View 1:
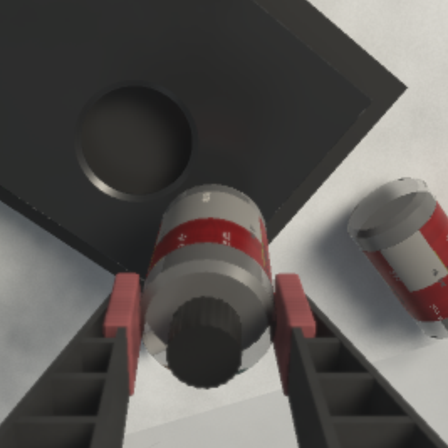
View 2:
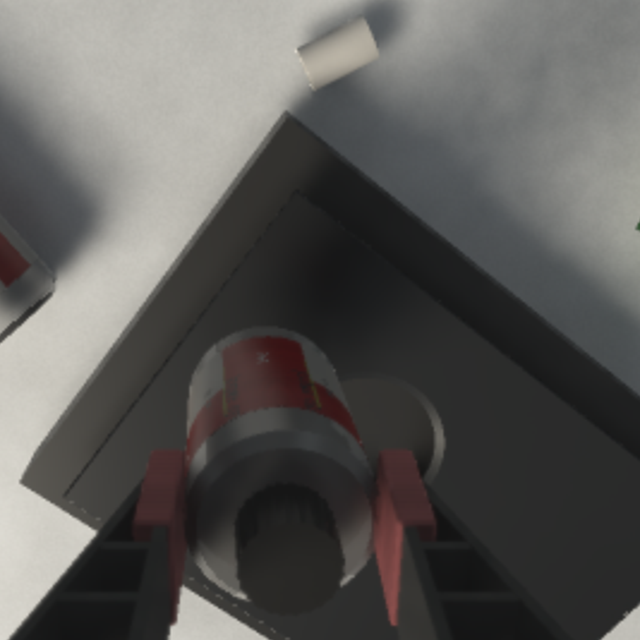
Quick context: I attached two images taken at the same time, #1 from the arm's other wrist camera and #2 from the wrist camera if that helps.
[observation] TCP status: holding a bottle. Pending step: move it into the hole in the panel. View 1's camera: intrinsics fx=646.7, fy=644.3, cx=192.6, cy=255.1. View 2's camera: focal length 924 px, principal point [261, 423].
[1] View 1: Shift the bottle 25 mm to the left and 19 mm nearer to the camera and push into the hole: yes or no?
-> No. Swing the bottle's rear end 3° to the right, pivoting on its leading end. Then make that move, and push it straight in.
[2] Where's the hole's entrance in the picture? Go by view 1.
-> [136, 143]
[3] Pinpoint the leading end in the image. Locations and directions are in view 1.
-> [212, 231]
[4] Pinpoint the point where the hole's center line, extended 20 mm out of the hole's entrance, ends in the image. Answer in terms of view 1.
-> [130, 161]
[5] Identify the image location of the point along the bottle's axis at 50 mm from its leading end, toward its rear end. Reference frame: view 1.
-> [206, 315]
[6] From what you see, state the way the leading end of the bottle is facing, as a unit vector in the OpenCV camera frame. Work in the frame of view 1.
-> [0.06, -0.41, 0.91]
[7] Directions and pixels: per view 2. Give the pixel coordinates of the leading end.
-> [263, 395]
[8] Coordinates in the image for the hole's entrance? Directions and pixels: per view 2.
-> [362, 448]
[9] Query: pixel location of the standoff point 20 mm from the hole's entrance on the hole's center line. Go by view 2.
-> [371, 487]
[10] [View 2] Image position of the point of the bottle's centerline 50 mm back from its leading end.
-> [281, 511]
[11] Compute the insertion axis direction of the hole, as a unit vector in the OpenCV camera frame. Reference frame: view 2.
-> [0.00, -0.40, 0.92]
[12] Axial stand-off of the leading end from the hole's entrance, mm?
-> 20 mm
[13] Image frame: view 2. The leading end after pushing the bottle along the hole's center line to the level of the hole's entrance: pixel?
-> [263, 362]
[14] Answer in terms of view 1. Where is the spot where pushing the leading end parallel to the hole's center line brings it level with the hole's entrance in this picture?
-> [211, 208]
